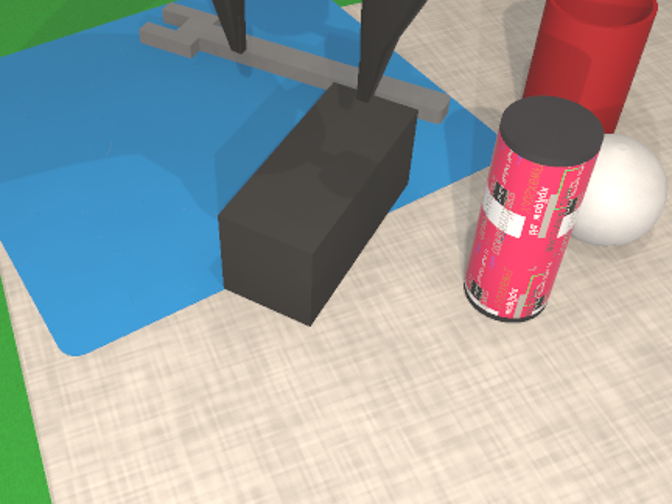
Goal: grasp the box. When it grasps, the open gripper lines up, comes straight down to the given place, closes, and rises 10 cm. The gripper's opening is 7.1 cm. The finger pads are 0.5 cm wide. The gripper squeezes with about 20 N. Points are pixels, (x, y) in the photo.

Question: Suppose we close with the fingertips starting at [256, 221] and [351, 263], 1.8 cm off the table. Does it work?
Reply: Yes
